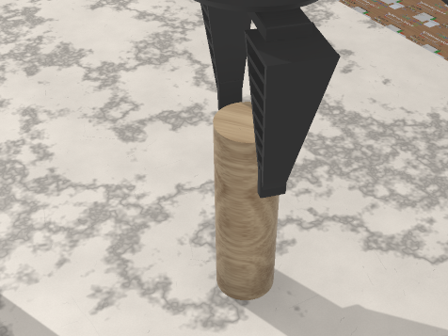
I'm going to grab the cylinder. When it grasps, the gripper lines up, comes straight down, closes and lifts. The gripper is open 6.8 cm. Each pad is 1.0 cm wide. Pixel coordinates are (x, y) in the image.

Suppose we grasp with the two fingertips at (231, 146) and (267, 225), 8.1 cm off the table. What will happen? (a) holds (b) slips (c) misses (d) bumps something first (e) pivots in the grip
a
